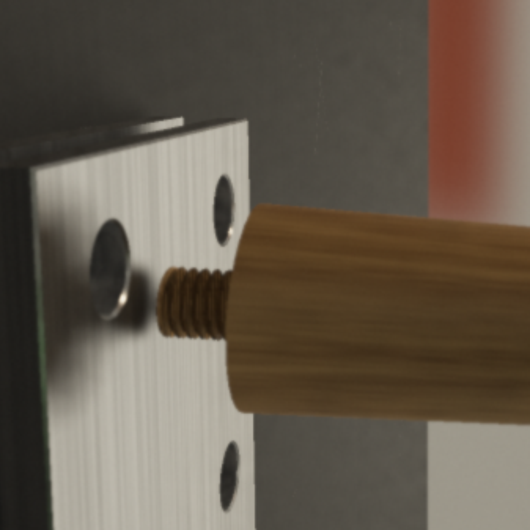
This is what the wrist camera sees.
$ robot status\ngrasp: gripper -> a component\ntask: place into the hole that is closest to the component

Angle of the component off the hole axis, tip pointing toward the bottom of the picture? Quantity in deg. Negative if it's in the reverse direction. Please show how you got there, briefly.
Tip at (167, 301)
30 mm back along its center line: (388, 315)
If it were straight, that would be at (388, 306)
The difference has a component of 9.1 px toward the bottom of the picture
At about 7.42 px/mm, that's 9.1 / 7.42 = 1.2 mm
Its tail end leans asin(1.2 / 30) = 2° that way, so its tip points toward the top of the picture
Final answer: -2

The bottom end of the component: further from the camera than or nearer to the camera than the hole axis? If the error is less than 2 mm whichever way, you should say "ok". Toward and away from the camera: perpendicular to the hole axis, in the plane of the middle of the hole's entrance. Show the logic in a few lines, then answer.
Tip at (167, 301), hole at (111, 268)
Gap along the axis ≈ 1.7 mm
Pushed straight in, it lands at (155, 301)
Its miss has a component of 45.5 px further from the camera
Scale that way ≈ 2.95 px/mm
Offset = 45.5 / 2.95 = 15.4 mm
Final answer: further

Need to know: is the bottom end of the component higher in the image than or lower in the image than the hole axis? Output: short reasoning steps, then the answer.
Tip at (167, 301), hole at (111, 268)
Gap along the axis ≈ 1.7 mm
Pushed straight in, it lands at (155, 301)
Its miss has a component of 31.3 px toward the bottom of the picture
Scale that way ≈ 7.83 px/mm
Offset = 31.3 / 7.83 = 4.0 mm
Final answer: lower

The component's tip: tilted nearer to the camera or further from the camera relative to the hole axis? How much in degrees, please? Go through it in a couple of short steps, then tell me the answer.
If it were straight, the component would be seen about 71° from end-on
It's seen about 72° from end-on
Its tail end leans 72 - 71 = 1° further from the camera, so its tip points nearer to the camera
Final answer: 1° nearer
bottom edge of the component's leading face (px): (164, 337)
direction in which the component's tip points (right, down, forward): [-1.00, -0.07, 0.00]
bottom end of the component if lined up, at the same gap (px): (125, 269)
